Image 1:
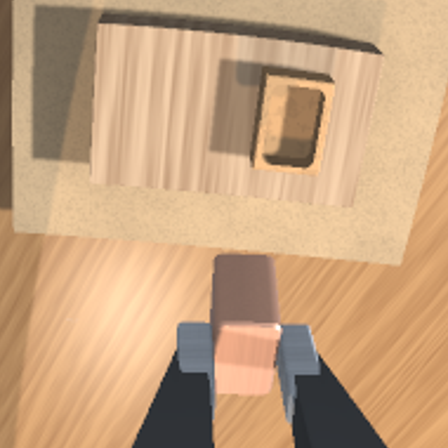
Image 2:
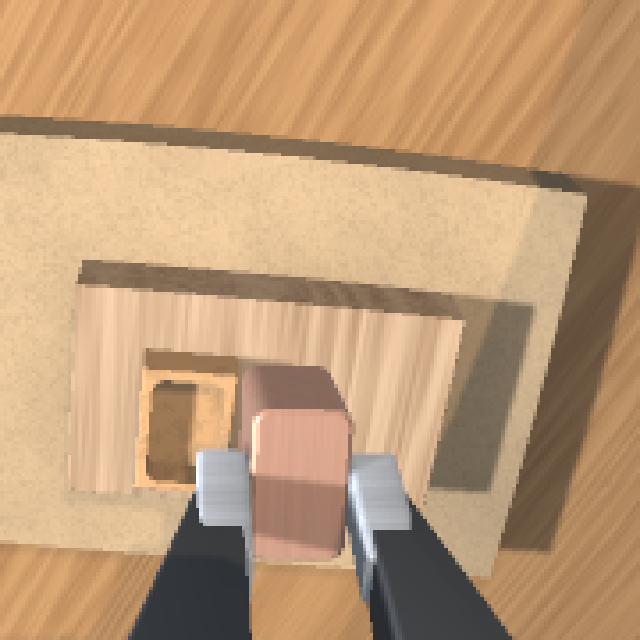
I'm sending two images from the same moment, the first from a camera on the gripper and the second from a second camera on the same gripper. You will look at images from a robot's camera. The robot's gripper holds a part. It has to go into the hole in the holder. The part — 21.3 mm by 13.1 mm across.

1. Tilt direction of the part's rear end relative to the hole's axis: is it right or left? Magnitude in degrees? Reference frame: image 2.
2° right
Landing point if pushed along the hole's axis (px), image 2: (268, 322)
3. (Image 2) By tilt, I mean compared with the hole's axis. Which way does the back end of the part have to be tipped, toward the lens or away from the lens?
Away from the lens
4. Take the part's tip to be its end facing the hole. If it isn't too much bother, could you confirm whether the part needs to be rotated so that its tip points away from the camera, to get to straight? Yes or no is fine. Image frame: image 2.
No
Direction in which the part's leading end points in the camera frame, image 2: [-0.02, -0.35, 0.93]
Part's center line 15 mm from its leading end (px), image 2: (295, 470)
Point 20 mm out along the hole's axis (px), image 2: (183, 489)
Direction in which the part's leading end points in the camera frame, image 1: [0.04, -0.71, 0.70]
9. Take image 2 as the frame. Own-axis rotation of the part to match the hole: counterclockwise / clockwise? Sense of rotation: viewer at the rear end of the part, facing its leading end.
Clockwise
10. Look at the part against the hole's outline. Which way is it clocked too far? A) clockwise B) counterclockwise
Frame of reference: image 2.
B
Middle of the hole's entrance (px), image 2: (184, 434)
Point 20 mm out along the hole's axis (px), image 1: (304, 155)
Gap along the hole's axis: 41.7 mm
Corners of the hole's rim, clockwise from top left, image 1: (272, 83), (326, 90), (312, 169), (260, 163)
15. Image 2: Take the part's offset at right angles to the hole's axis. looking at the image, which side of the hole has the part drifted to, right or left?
right
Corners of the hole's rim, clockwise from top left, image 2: (152, 379), (226, 385), (214, 485), (144, 480)
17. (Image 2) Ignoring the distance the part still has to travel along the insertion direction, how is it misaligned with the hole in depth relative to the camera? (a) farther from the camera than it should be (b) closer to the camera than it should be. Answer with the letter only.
b
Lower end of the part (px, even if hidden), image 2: (284, 433)
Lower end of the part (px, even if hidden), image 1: (241, 289)
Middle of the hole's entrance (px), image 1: (293, 127)
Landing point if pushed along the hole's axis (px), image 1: (230, 207)
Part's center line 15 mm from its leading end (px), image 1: (243, 338)
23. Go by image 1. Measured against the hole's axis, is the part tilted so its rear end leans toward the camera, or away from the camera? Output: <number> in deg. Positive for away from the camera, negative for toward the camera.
9
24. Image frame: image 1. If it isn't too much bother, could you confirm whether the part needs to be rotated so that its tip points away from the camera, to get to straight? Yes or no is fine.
Yes
